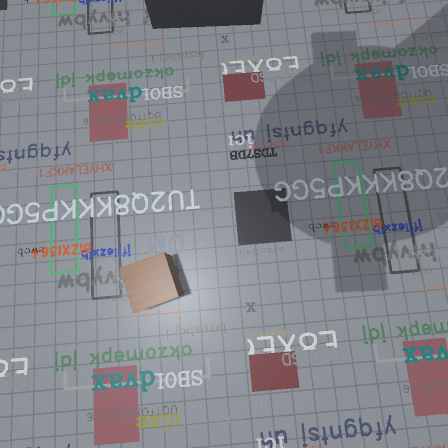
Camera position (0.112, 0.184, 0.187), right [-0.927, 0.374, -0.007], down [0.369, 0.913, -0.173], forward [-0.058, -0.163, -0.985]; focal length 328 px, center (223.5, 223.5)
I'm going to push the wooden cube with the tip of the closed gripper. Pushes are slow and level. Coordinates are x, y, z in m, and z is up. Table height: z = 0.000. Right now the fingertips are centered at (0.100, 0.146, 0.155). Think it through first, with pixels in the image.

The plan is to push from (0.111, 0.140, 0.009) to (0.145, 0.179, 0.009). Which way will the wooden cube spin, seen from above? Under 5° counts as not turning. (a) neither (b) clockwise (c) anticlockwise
Center of mass: (153, 282)
Path: (199, 204) to (166, 294)
Looking along the push, its line passes 0.008 m left of the center of mass.
Pushing on the left turns it clockwise.
Answer: b
